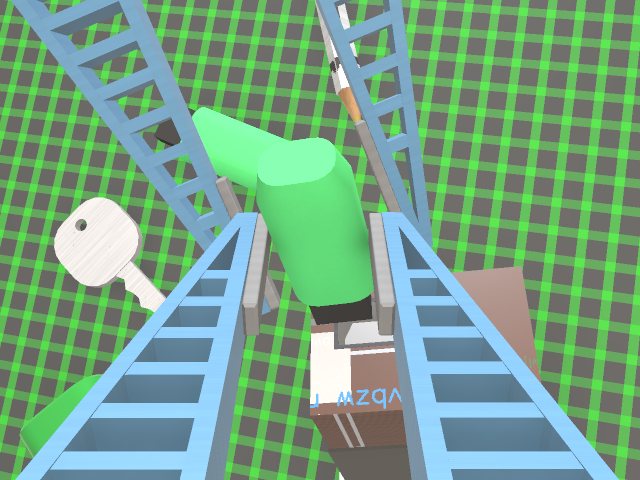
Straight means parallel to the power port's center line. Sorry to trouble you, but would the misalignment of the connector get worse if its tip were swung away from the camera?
No
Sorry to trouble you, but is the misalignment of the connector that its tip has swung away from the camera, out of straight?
No
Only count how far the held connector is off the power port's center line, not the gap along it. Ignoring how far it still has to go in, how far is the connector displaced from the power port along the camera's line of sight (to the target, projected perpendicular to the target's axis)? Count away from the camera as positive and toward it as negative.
+4 mm
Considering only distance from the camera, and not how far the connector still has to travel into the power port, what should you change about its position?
Move it closer to the camera
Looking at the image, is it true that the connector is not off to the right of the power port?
Yes
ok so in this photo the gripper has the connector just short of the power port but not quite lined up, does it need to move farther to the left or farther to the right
farther to the right
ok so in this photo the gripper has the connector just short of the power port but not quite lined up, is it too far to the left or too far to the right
too far to the left
